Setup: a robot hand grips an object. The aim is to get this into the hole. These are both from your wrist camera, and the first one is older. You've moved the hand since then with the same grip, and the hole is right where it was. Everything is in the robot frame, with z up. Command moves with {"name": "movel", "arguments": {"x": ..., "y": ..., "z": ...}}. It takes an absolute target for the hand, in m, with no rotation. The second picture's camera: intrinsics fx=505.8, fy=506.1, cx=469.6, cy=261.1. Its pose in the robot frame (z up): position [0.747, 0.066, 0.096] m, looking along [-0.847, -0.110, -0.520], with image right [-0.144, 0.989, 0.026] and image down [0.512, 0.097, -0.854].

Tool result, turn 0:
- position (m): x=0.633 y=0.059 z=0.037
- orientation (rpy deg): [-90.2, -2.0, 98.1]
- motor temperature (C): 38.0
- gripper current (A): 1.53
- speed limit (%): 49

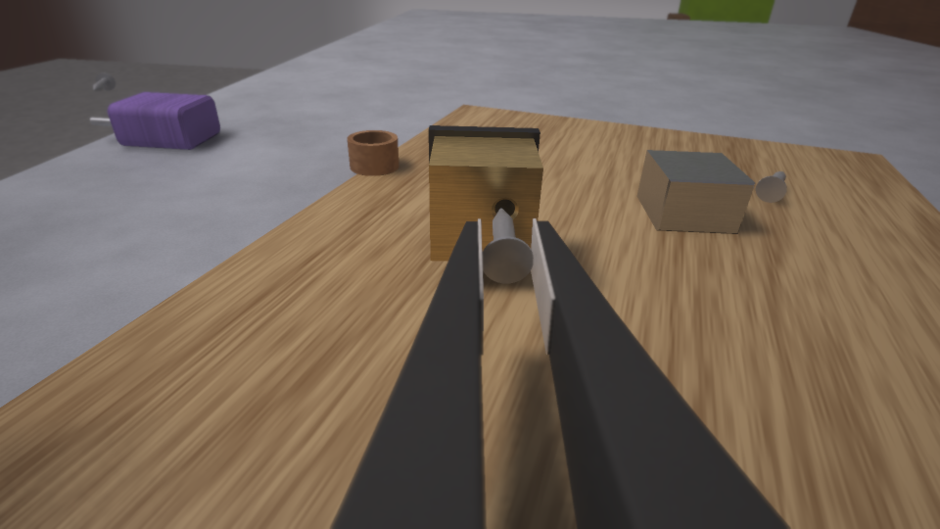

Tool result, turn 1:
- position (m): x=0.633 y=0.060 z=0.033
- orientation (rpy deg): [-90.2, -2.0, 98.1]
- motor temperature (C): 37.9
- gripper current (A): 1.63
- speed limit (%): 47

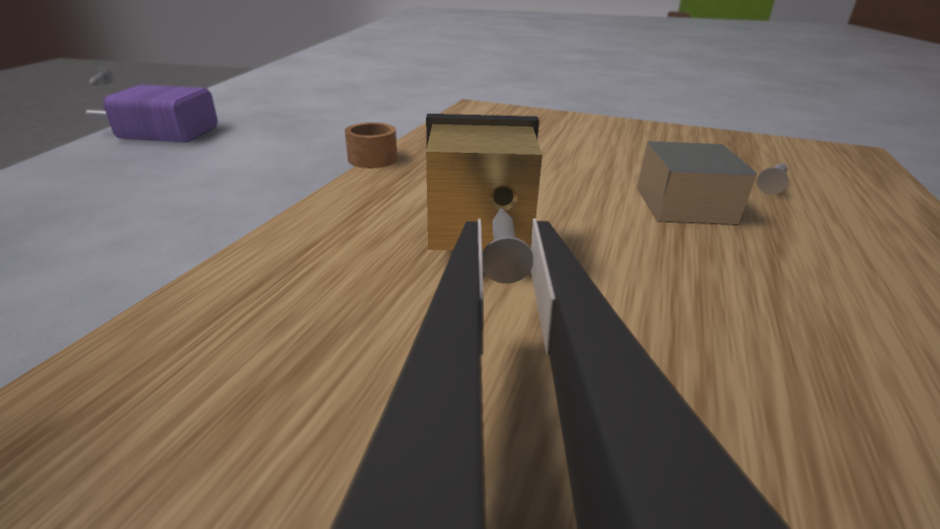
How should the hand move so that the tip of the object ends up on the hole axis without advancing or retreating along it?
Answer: {"name": "movel", "arguments": {"x": 0.633, "y": 0.061, "z": 0.033}}
